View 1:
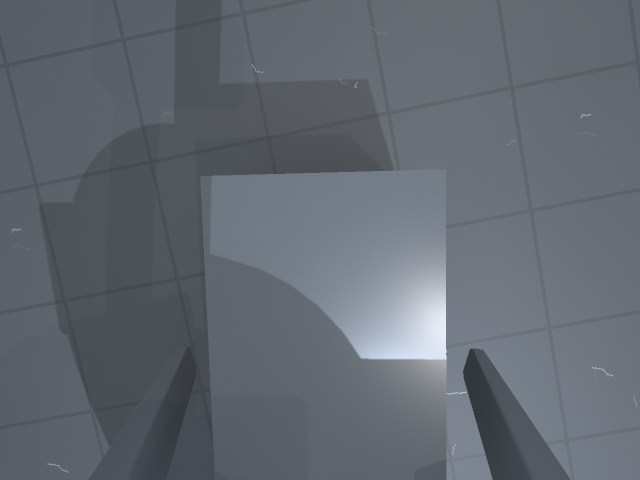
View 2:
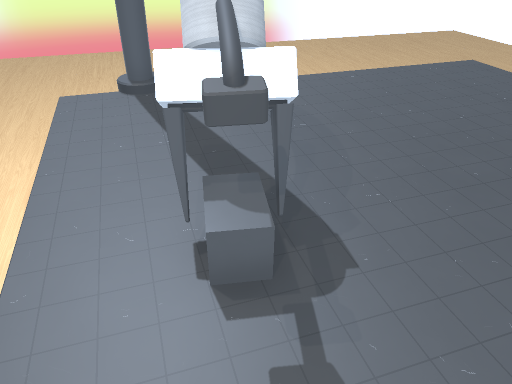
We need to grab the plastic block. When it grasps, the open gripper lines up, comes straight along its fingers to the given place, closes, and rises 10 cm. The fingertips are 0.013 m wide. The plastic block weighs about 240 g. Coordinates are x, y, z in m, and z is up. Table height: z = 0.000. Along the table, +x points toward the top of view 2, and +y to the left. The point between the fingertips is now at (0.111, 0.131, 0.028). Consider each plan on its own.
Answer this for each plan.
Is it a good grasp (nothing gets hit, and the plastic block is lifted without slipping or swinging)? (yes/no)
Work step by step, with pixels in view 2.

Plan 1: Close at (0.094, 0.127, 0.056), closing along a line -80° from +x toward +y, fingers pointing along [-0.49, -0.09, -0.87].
Open fingertips: (188, 209) and (284, 200)
Their height above the table: 0.056 m
Way in: clear.
The fingers overlap it by 0.006 m from their tips.
Width at the pads: 0.053 m
Once gripped, the pads press on it head-on.
Weight: about 240 g
Center of mass: (235, 225)
The pads can hold that.
Answer: yes

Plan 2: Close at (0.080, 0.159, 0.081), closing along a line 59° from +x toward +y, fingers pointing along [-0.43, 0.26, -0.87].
Open fingertips: (155, 174) and (238, 203)
Their height above the table: 0.081 m
Way in: clear.
Between the pads: nothing. They close 0.024 m short of it.
Answer: no

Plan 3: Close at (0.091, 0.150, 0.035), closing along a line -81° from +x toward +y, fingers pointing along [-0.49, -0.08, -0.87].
Open fingertips: (163, 230) and (257, 221)
Their height above the table: 0.035 m
Way in: a finger hits the plastic block at (256, 189).
Answer: no

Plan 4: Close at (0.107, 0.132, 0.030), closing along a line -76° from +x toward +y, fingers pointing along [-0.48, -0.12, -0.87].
Open fingertips: (187, 225) and (276, 213)
Their height above the table: 0.030 m
Way in: clear.
The fingers overlap it by 0.035 m from their tips.
Width at the pads: 0.055 m
Once gripped, the pads press on it head-on.
Weight: about 240 g
Center of mass: (235, 225)
The pads can hold that.
Answer: yes

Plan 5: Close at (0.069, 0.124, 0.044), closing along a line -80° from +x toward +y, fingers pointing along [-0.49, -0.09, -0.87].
Open fingertips: (188, 239) and (288, 228)
Their height above the table: 0.044 m
Way in: clear.
The fingers overlap it by 0.019 m from their tips.
Width at the pads: 0.054 m
Once gripped, the pads press on it head-on.
Weight: about 240 g
Center of mass: (235, 225)
The pads can hold that.
Answer: yes

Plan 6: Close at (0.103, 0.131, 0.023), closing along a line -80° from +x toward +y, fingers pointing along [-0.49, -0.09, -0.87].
Open fingertips: (188, 232) and (277, 223)
Their height above the table: 0.023 m
Way in: clear.
The fingers overlap it by 0.043 m from their tips.
Width at the pads: 0.053 m
Once gripped, the pads press on it head-on.
Weight: about 240 g
Center of mass: (235, 225)
The pads can hold that.
Answer: yes

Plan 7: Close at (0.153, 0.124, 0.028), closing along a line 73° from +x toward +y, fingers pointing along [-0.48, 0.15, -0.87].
Open fingertips: (205, 187) and (281, 201)
Their height above the table: 0.028 m
Way in: clear.
The fingers overlap it by 0.007 m from their tips.
They only catch its edge, so the first finger pushes it aside.
Answer: no

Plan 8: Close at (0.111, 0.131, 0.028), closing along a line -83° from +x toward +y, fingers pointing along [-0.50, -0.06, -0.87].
Open fingertips: (189, 221) and (278, 215)
Their height above the table: 0.028 m
Way in: clear.
The fingers overlap it by 0.038 m from their tips.
Width at the pads: 0.054 m
Once gripped, the pads press on it head-on.
Weight: about 240 g
Center of mass: (235, 225)
The pads can hold that.
Answer: yes
